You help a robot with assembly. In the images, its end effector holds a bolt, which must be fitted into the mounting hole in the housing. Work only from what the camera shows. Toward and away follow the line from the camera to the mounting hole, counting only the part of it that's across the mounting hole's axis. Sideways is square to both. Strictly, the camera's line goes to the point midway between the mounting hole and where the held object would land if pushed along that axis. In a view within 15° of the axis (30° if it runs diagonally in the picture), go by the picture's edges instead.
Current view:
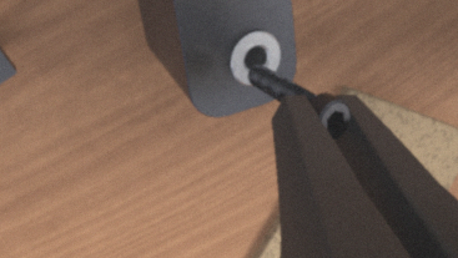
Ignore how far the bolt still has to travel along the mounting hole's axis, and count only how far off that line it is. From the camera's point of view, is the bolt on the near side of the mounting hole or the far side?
The near side.
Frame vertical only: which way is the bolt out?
Toward the bottom
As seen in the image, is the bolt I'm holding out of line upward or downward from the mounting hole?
downward
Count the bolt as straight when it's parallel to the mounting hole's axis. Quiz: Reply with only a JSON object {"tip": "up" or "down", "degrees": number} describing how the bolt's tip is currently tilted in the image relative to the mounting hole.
{"tip": "down", "degrees": 7.2}
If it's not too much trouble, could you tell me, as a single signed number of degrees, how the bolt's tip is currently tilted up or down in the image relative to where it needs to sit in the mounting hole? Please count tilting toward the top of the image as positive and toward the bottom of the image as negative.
-7.2°
